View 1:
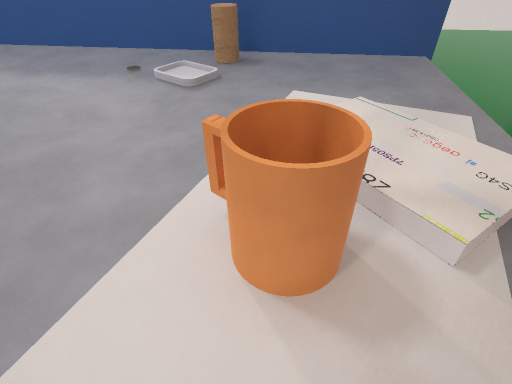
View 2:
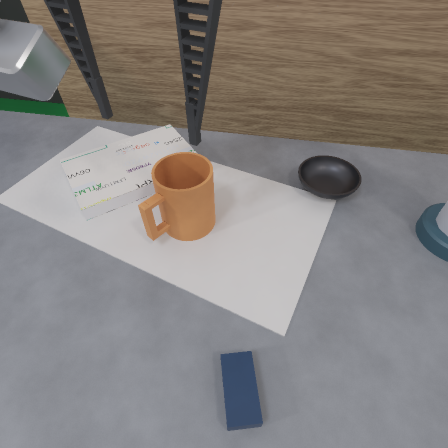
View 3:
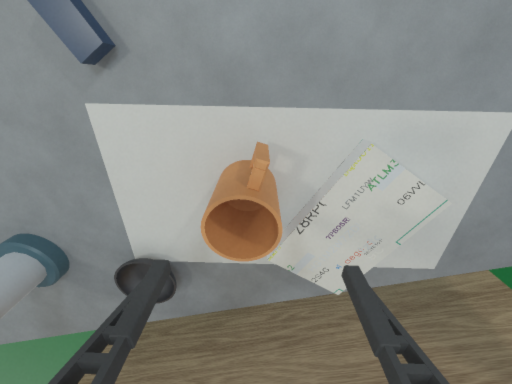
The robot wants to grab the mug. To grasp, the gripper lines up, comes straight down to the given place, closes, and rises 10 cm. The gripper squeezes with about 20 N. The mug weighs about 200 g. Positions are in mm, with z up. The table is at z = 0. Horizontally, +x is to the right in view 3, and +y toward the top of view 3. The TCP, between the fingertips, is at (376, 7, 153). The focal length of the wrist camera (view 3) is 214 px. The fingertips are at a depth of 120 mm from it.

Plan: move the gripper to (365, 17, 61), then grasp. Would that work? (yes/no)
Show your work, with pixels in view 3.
Open fingertips: (194, 181) and (299, 184)
Their height above the table: 61 mm
Way in: clear.
The fingers overlap it by 27 mm from their tips.
Width at the pads: 11 mm
Once gripped, the pads press on it head-on.
Weight: about 200 g
Center of mass: (246, 198), 28 mm horizontally from the middle of where it's gripped
The pads can hold that.
Answer: yes

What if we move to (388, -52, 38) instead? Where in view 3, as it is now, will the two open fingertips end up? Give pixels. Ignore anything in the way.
(227, 227) and (309, 230)

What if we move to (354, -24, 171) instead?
(129, 330) and (302, 335)

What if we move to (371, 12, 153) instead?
(160, 258) and (335, 263)

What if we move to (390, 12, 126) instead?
(206, 229) and (352, 233)
